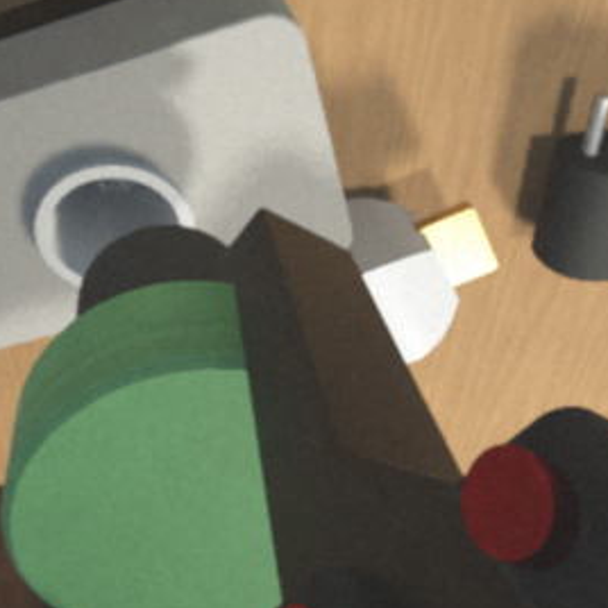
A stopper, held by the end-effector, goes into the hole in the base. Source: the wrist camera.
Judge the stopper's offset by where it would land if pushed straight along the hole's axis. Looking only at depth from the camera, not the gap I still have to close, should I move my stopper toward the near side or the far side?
Toward the far side.
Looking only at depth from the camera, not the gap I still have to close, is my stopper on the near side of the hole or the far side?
It's on the near side.
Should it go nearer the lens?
No
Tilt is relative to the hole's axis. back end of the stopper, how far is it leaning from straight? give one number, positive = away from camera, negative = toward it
-9°
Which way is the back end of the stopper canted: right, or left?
It's canted right.
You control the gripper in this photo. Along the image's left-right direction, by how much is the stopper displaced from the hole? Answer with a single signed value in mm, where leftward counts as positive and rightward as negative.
-9.3 mm
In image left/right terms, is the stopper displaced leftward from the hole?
No
